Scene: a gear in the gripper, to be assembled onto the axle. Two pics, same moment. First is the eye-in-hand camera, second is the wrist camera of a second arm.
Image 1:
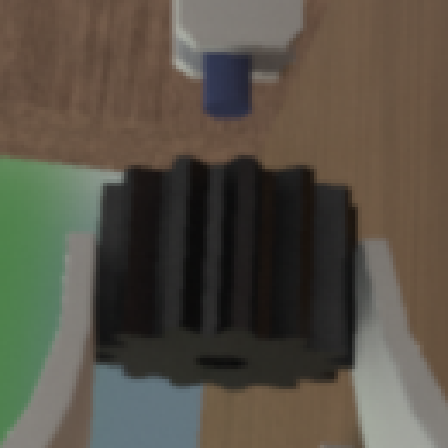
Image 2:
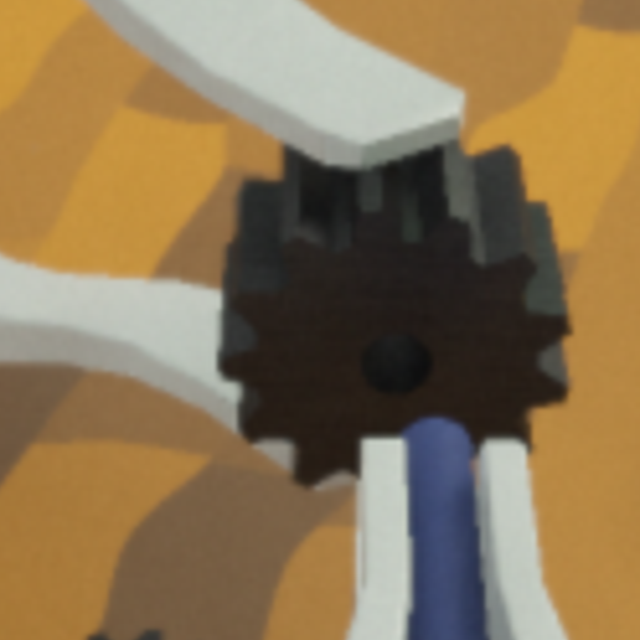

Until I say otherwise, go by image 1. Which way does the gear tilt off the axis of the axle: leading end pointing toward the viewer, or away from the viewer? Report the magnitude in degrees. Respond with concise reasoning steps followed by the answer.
Leading end at [229, 201]
10 mm back along its center line: [225, 288]
If it were straight, that would be at [229, 289]
The difference has a component of 0.3 px toward the viewer
At about 2.5 px/mm, that's 0.3 / 2.5 = 0.1 mm
Its tail end leans asin(0.1 / 10) = 1° that way, so its leading end points away from the viewer
So: 1° away
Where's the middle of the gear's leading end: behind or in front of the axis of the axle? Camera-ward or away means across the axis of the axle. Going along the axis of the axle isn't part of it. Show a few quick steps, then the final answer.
Image 1: leading end at [229, 201], axle at [227, 110]
Image 2: leading end at [396, 364], axle at [434, 449]
Let g be the gap along the axis, d the offset away from image 1's camera, and s the offset to the right in image 1
s ≈ 0.1 mm
In image 1 it looks 10.1 mm out along the axis: 0.92 g + 0.39 d = 10.1
In image 2 it looks -2.5 mm across the axis (right is positive): 0.98 d - 0.19 s = -2.5
Solving: g = 12.1 mm, d = -2.5 mm
So: In front
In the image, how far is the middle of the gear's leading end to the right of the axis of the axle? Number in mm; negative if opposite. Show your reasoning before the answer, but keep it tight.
Leading end at [229, 201], axle at [227, 110]
Gap along the axis ≈ 12.0 mm
Pushed straight on, it lands at [228, 101]
Its miss has a component of 1.3 px to the right
Scale that way ≈ 8.78 px/mm
Offset = 1.3 / 8.78 = 0.1 mm
So: 0.1
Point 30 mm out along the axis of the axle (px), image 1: [227, 366]
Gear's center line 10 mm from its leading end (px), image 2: [392, 298]
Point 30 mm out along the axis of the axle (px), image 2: [420, 258]
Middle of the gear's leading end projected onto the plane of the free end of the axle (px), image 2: [400, 447]
